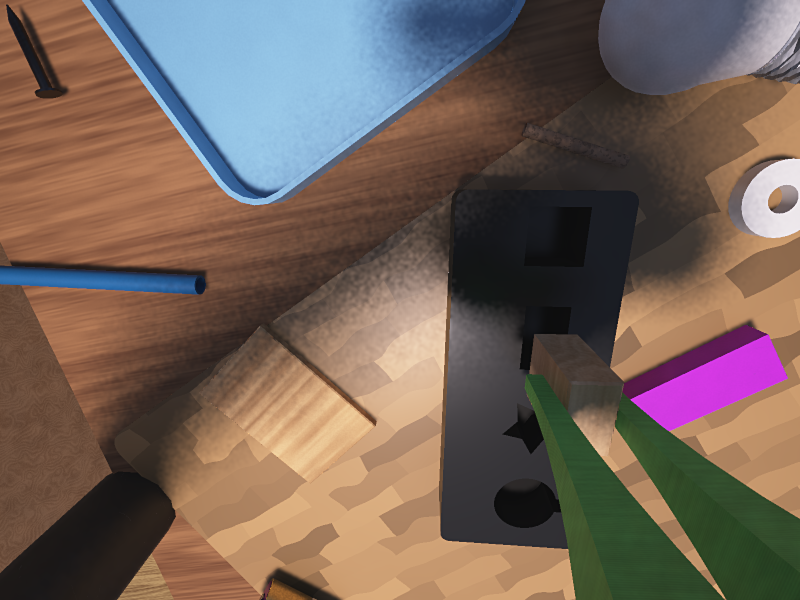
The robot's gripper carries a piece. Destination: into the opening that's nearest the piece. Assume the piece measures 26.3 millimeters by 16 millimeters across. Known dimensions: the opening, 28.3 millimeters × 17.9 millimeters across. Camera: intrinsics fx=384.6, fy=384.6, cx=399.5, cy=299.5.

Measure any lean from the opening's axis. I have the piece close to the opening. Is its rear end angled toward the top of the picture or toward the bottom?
Bottom

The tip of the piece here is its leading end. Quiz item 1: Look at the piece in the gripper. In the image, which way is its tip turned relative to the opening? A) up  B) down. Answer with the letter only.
A

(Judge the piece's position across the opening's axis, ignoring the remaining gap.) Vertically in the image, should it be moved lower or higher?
Higher

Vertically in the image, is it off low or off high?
Low

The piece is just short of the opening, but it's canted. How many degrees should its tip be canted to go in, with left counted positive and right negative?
-2.1°

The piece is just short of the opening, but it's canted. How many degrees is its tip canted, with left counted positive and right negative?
+2.1°
